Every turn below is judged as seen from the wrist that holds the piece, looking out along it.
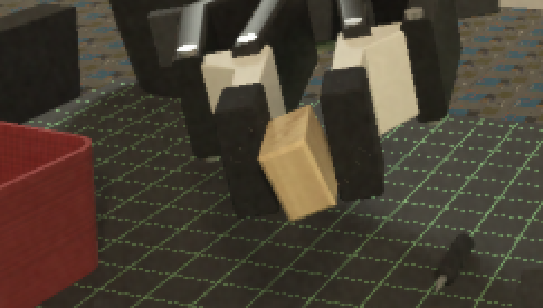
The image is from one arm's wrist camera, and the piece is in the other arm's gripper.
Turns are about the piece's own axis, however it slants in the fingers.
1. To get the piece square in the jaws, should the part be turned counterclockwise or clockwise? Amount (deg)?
Counterclockwise, 13.5°

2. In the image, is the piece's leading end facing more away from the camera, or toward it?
Toward

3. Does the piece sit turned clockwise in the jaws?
Yes
